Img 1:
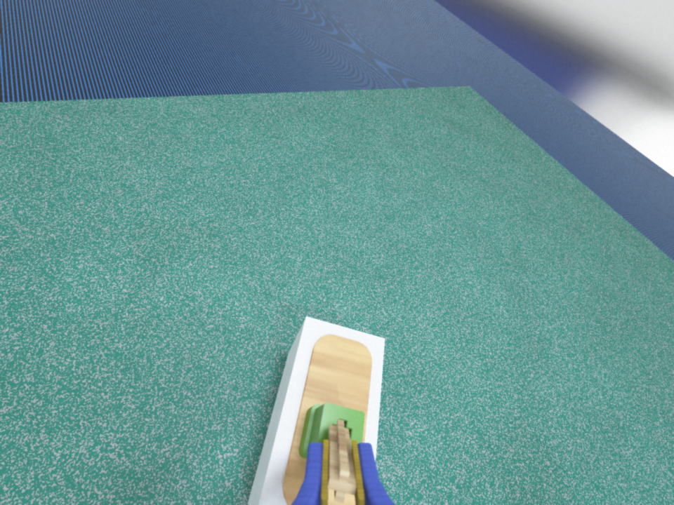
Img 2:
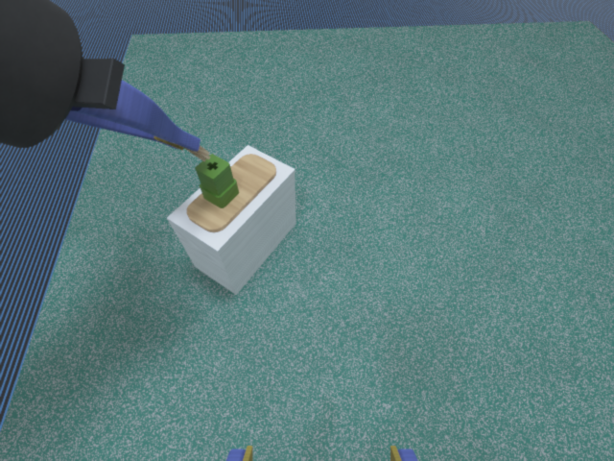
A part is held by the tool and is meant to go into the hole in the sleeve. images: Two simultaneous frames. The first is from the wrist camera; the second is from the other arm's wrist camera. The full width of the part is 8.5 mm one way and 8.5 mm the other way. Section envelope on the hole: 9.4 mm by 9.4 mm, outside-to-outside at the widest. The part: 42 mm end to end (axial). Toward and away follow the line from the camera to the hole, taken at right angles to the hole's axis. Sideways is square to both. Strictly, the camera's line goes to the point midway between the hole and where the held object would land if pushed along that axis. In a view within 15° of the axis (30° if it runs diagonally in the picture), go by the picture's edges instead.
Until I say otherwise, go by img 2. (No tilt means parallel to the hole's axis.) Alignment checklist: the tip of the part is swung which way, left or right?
right

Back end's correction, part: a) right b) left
a

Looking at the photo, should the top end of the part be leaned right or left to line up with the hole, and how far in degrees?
Right, 26.5°

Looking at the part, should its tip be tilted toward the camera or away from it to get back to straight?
toward

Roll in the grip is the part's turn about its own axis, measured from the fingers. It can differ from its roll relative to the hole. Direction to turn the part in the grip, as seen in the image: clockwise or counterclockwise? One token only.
counterclockwise

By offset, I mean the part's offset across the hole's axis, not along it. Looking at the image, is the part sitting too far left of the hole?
Yes

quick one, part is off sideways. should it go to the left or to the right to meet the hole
to the right

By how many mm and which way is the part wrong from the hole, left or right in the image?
2.7 mm left

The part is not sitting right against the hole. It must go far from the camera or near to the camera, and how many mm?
Near to the camera, by 2.9 mm.
